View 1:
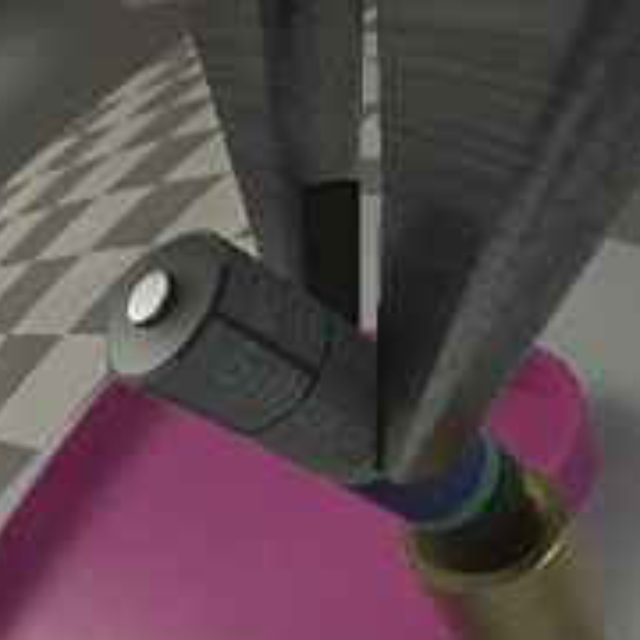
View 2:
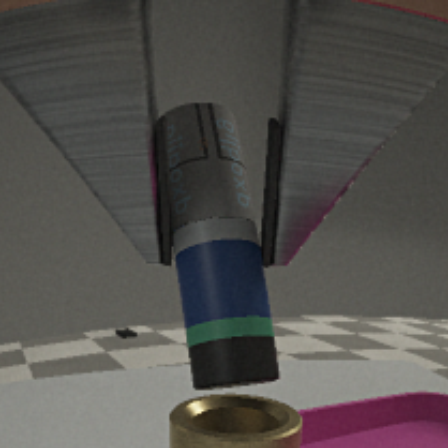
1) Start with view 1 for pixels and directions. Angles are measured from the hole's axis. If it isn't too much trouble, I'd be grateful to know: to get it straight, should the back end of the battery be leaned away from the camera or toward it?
Away
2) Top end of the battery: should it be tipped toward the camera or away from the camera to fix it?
away
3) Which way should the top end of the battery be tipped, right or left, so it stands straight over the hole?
It should be tipped right.
